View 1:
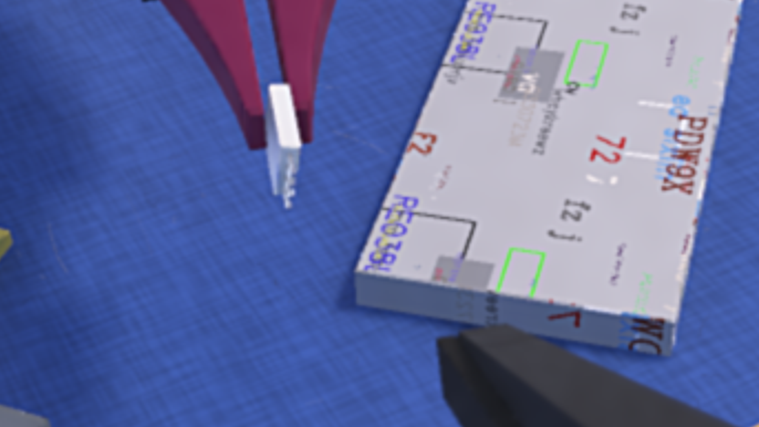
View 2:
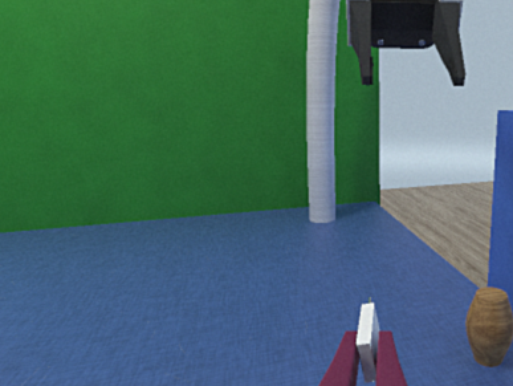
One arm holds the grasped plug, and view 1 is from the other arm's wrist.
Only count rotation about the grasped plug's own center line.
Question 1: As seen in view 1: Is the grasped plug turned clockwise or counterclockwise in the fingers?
clockwise
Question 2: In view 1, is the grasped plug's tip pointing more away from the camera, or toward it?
toward
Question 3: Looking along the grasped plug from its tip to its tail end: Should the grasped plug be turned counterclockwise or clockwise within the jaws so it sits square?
counterclockwise
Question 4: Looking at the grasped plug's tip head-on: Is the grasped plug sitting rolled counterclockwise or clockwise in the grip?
clockwise
